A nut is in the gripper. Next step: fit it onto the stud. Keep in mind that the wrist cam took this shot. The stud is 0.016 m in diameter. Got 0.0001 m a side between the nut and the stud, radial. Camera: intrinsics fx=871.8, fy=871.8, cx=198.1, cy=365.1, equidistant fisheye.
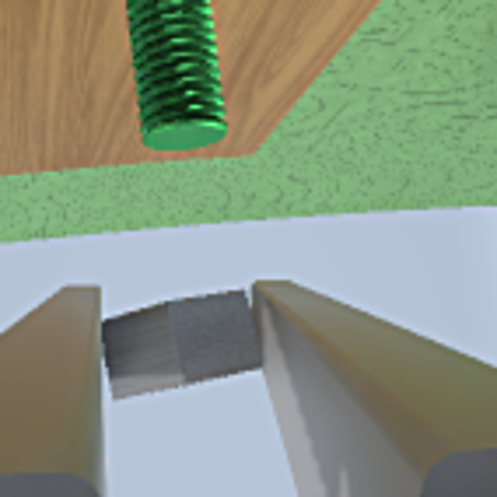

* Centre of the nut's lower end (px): (173, 308)
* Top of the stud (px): (185, 138)
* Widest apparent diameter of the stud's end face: 82 px
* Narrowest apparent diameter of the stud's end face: 24 px
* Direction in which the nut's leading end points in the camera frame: [-0.21, -0.98, 0.03]
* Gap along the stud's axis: 29 mm
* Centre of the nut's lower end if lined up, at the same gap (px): (205, 302)
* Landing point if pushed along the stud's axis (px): (154, 148)
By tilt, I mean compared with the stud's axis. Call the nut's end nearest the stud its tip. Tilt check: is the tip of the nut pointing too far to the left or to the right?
left
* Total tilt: 5°
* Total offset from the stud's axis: 7 mm
